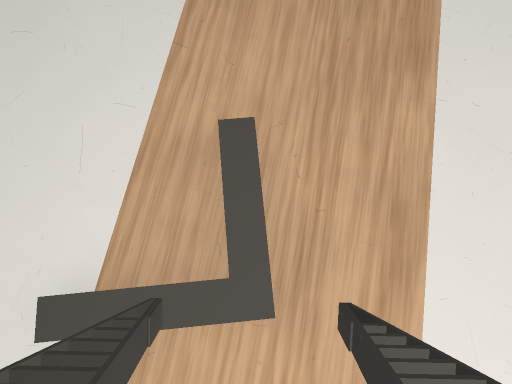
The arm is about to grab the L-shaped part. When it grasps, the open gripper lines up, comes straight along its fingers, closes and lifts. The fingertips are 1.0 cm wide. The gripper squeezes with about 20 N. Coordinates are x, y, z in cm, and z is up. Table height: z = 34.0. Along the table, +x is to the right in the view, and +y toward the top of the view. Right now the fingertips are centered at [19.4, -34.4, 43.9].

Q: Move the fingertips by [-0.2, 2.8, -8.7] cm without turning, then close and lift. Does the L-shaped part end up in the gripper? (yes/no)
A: yes
